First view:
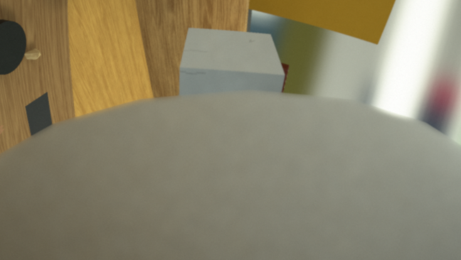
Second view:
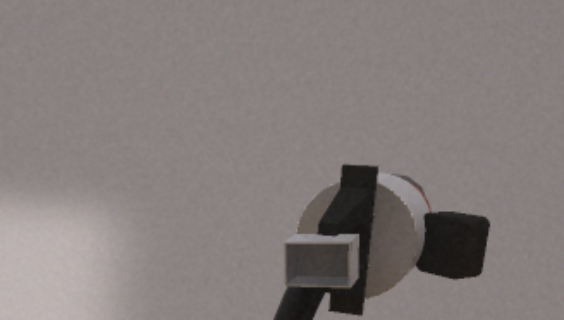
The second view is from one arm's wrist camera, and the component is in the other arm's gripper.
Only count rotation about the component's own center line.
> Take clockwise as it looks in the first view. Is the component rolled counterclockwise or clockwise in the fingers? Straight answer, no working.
clockwise
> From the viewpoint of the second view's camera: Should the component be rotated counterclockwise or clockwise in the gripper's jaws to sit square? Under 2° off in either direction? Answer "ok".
clockwise
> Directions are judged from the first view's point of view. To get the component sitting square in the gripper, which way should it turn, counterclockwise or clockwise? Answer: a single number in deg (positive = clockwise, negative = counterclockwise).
-5
